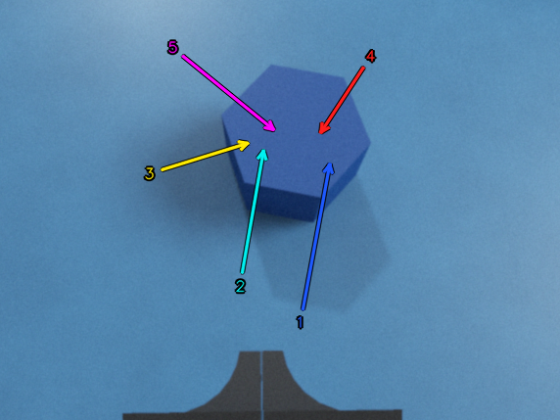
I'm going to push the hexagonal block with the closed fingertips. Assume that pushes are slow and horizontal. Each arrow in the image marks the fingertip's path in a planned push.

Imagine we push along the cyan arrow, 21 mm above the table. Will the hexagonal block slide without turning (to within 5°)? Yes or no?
No
